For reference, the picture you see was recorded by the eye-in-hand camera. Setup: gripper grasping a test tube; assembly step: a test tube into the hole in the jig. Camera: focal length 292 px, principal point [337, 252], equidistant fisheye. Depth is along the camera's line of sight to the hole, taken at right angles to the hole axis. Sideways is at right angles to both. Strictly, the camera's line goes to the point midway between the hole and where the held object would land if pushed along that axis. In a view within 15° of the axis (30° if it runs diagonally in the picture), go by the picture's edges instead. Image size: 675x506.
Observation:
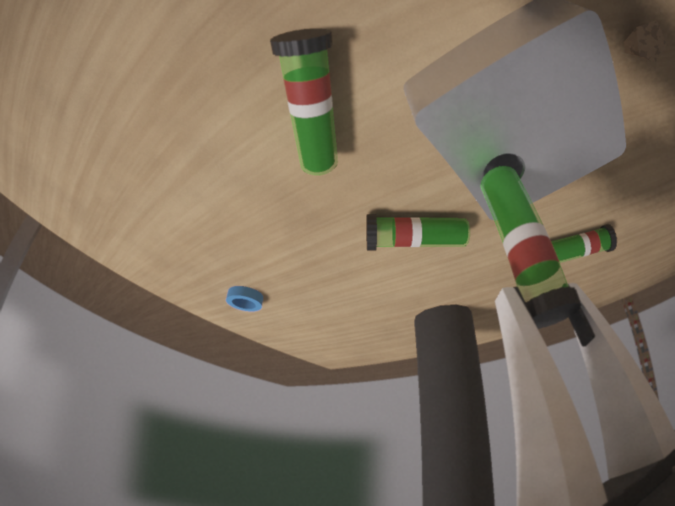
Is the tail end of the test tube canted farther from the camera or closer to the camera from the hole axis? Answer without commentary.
farther

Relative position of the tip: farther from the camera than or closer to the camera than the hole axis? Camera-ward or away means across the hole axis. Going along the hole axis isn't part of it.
farther

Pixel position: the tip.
[498, 180]

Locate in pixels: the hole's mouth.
[504, 172]

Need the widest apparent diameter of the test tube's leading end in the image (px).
35

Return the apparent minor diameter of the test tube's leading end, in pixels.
24

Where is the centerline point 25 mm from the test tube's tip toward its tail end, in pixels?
[519, 226]

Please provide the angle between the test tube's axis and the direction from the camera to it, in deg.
49

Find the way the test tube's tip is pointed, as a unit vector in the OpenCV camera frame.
[0.00, -0.83, 0.56]

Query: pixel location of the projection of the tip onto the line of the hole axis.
[505, 174]

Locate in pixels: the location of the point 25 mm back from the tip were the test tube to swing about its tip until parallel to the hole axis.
[518, 225]

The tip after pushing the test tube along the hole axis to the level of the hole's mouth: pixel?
[497, 177]
